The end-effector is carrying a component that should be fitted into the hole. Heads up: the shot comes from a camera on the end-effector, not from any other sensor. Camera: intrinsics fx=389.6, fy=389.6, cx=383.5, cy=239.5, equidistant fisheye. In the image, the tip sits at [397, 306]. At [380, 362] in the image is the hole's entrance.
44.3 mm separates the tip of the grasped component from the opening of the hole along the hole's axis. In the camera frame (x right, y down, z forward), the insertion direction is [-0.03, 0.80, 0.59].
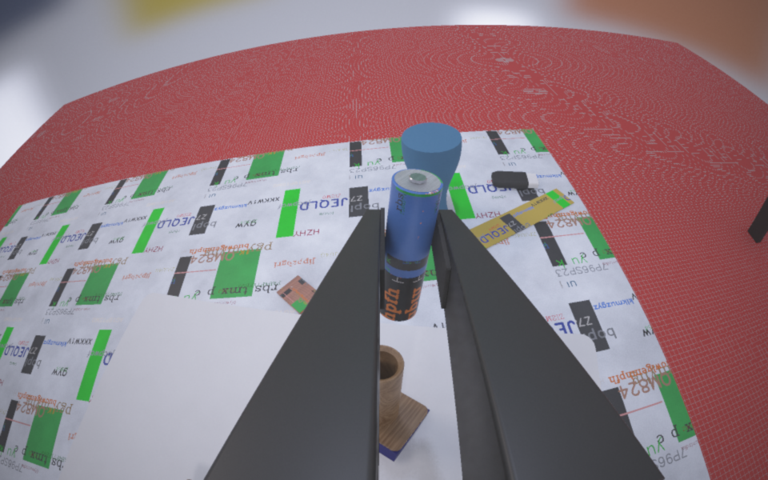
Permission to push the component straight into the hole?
No. Swing the component's tail end 3.4 degrees left, pivoting on its tip. Shift the component 7 mm left. Then guide it straight in.
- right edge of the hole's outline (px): [398, 364]
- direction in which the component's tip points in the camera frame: [-0.09, 0.79, 0.61]
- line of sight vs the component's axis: 43.1 degrees
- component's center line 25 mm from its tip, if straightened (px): [400, 264]
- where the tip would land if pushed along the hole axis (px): [392, 363]
